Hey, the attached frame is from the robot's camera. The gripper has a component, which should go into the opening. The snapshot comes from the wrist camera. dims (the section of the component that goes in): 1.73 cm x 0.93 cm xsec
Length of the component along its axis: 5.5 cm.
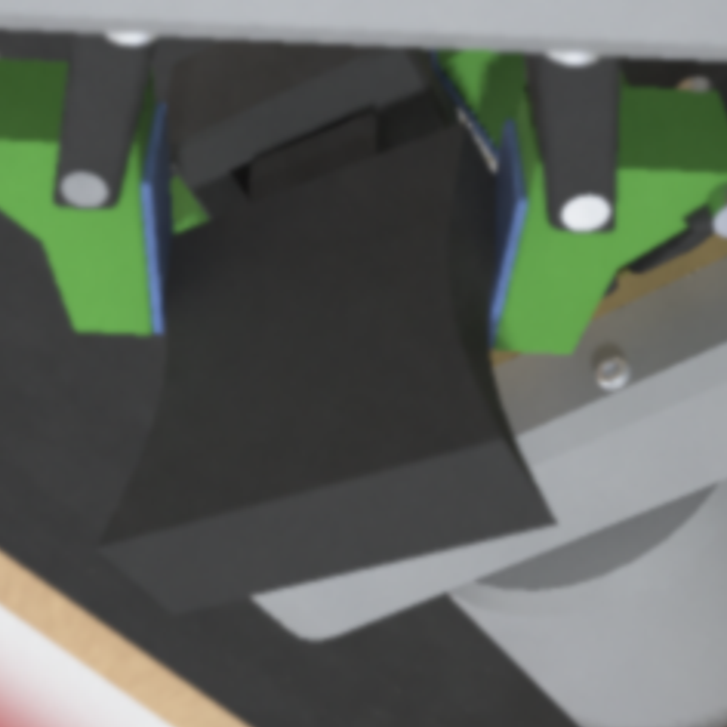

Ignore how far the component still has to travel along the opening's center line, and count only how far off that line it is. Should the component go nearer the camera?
No

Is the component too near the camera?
Yes

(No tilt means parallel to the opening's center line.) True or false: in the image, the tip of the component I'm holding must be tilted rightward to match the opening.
False

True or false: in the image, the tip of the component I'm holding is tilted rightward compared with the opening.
True

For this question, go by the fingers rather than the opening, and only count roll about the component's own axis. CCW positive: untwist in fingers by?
-30°

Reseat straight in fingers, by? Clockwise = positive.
+30°

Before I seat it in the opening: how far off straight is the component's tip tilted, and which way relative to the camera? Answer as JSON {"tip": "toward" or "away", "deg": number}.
{"tip": "toward", "deg": 6}

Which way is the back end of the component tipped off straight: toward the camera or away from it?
The back end is tipped away from the camera.

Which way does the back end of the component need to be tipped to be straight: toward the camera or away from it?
The back end needs to be tipped toward the camera.

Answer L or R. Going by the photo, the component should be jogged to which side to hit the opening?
L

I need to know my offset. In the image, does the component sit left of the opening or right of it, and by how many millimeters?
Right of it, 3.0 mm
